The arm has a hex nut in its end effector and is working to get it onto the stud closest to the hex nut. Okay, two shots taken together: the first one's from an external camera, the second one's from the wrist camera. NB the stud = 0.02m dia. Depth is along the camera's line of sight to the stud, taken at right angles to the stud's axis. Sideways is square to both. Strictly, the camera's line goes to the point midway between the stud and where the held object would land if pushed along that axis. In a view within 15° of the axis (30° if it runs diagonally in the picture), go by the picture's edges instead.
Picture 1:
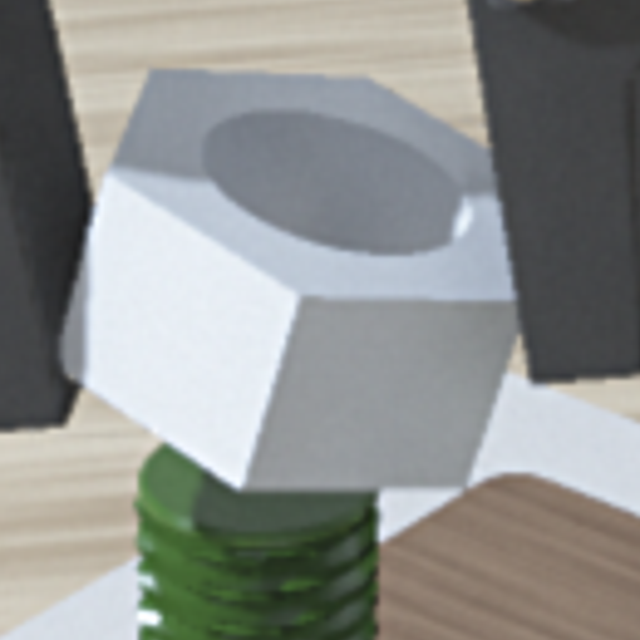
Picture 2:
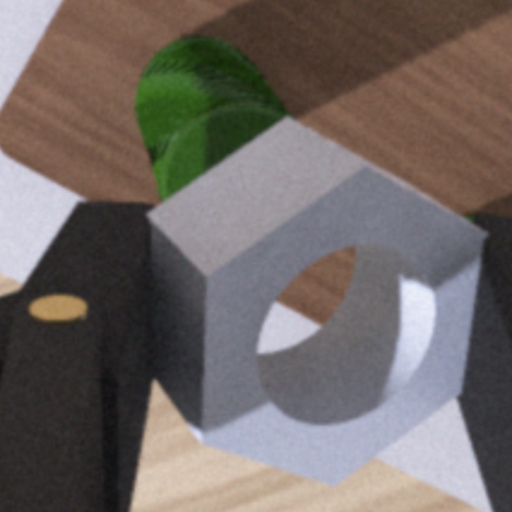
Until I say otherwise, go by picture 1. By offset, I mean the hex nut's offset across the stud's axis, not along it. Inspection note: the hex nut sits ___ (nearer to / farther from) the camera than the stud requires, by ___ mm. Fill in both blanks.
Nearer to, 6.6 mm

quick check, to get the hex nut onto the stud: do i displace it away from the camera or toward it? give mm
away from the camera, 6.6 mm

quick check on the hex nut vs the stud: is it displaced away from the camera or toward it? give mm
toward the camera, 6.6 mm

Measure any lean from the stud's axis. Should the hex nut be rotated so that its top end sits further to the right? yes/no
no

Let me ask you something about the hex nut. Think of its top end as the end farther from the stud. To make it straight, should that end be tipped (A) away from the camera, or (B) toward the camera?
A

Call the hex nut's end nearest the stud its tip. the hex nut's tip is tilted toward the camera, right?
no

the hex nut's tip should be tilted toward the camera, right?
yes

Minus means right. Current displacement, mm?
-1.4 mm

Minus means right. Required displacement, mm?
1.4 mm

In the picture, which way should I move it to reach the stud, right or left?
left
